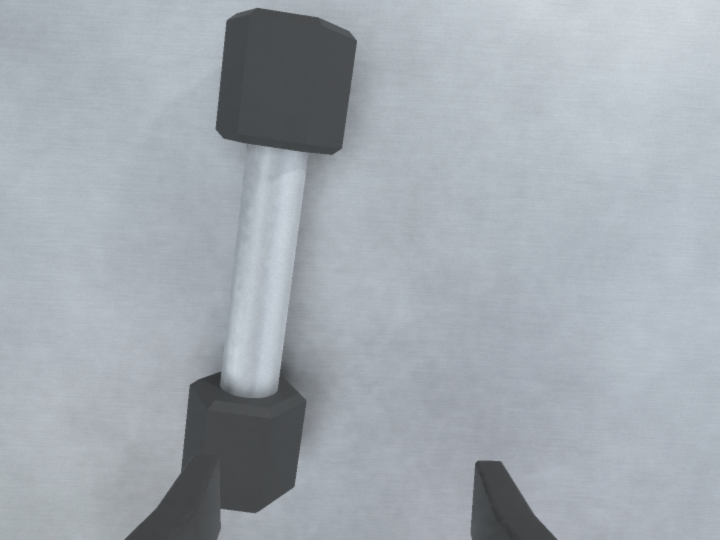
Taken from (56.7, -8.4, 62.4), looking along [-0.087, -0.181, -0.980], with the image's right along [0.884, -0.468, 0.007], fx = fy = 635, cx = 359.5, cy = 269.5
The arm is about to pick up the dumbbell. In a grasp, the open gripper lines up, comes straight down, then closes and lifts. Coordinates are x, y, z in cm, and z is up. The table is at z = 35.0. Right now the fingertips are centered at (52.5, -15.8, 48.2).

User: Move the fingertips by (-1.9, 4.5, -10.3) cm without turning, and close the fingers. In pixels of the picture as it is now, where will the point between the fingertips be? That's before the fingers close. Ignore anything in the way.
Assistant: (253, 282)

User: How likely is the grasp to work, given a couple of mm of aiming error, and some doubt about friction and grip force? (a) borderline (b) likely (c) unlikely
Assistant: c

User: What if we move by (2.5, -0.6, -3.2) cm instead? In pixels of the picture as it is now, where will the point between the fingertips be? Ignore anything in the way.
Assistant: (431, 416)

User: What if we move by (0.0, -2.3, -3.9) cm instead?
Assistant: (382, 486)
